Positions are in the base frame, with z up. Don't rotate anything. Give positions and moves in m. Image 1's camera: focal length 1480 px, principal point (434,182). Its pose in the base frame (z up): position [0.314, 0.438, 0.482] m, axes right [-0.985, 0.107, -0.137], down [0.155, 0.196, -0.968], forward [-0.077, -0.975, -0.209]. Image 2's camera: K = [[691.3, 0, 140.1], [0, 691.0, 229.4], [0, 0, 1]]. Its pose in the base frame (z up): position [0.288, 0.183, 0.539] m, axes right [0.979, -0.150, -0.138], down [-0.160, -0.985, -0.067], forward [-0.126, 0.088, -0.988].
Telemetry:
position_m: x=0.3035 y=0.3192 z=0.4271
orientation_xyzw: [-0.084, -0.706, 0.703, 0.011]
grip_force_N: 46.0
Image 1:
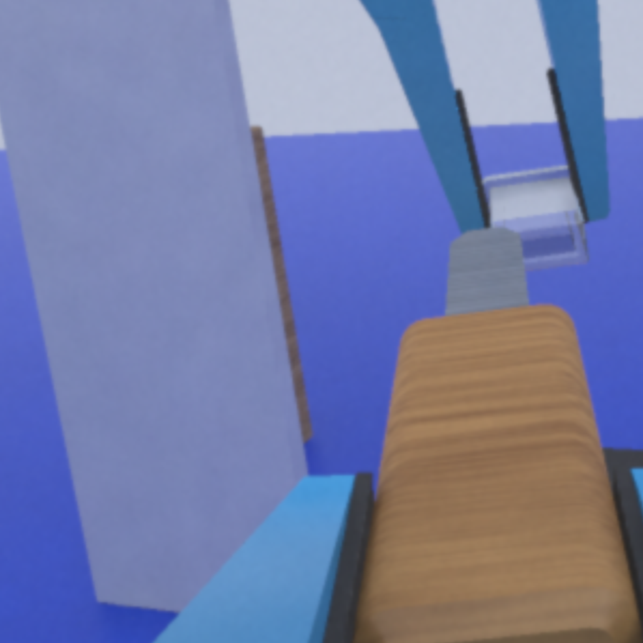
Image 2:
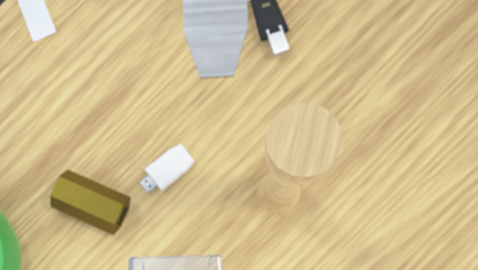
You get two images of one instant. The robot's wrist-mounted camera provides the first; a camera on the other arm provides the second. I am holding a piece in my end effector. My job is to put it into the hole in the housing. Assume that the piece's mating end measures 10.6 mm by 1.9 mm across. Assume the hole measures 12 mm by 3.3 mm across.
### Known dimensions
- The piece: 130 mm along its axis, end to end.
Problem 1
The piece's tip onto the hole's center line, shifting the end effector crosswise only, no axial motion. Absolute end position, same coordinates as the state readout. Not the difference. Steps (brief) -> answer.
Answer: Now at x=0.3035 y=0.3192 z=0.4271
Move by x=-0.0085 y=0.0010 z=-0.0120
x: 0.3035 - 0.0085 = 0.2950
y: 0.3192 + 0.0010 = 0.3202
z: 0.4271 - 0.0120 = 0.4151
=> x=0.2950 y=0.3202 z=0.4151

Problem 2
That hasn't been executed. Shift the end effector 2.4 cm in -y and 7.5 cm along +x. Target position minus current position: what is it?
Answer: x=0.0750 y=-0.0240 z=0.0000
